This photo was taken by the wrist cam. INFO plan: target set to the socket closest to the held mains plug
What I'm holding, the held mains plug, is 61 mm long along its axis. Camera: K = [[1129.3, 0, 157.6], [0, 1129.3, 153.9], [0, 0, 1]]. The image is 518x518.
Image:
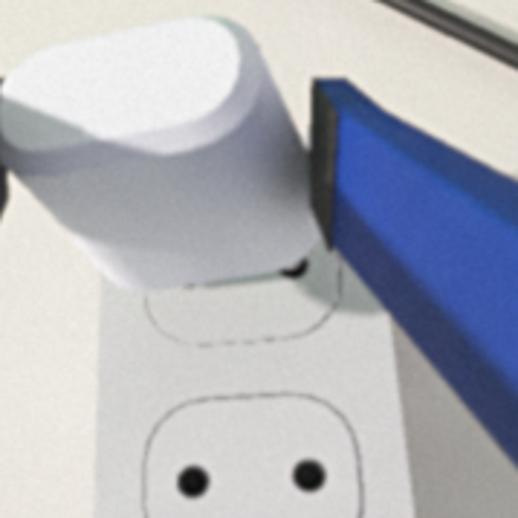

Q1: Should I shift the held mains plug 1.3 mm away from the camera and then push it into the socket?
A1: Not yet. Tilt the held mains plug's top 10.4° right, pivoting on its tip. Then make that move, and slide it straight in.

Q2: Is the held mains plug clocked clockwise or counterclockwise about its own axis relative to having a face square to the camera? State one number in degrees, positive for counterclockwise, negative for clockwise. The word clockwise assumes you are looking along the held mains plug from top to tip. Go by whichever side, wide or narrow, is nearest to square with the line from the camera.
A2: -28.1

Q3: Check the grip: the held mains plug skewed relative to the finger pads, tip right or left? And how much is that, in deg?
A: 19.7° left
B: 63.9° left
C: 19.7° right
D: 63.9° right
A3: C

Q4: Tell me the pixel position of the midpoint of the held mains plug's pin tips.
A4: (239, 267)

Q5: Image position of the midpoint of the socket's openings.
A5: (240, 269)

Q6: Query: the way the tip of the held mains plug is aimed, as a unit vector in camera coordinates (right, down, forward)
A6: [0.34, 0.49, 0.81]

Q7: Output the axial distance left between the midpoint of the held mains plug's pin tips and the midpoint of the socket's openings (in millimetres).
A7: 3.5 mm

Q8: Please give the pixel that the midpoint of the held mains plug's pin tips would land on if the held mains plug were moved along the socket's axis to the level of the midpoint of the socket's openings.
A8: (241, 275)

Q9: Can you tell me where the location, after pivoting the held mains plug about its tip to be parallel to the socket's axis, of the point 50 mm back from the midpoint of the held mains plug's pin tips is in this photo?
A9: (202, 105)
